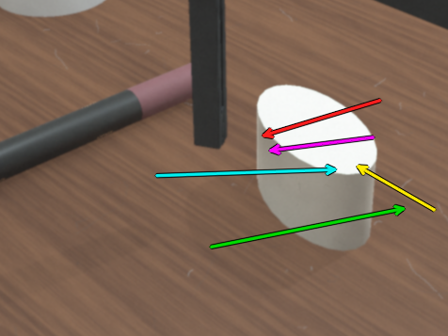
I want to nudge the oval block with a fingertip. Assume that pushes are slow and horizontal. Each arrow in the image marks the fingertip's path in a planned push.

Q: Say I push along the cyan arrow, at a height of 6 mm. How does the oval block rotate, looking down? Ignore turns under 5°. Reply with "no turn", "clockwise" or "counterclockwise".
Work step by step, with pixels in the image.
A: The push goes from (156, 175) to (334, 169).
In the image, it goes mostly right.
The center of mass is at (313, 164). Projected to the push's height, it's at (312, 188).
The push's line passes above the center of mass.
Pushing right, above the center of mass, turns it clockwise.
Answer: clockwise
